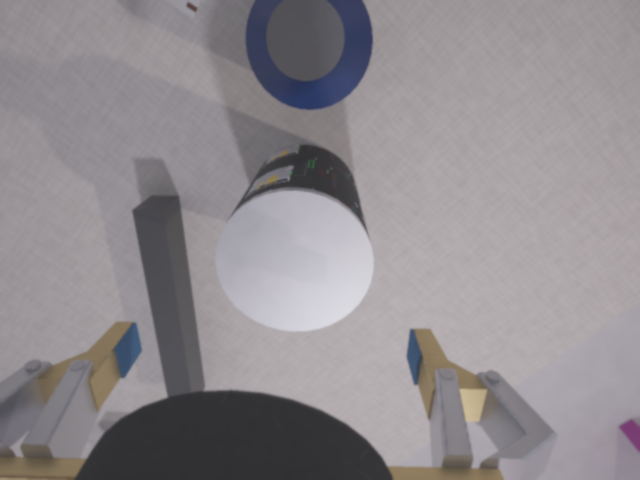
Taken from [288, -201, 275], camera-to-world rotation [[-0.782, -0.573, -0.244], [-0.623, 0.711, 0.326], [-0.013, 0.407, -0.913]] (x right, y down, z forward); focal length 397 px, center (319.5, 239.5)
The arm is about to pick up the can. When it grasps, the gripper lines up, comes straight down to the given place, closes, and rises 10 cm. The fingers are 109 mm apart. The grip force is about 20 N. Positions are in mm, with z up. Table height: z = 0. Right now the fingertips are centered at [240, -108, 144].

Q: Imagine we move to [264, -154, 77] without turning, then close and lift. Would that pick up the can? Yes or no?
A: No
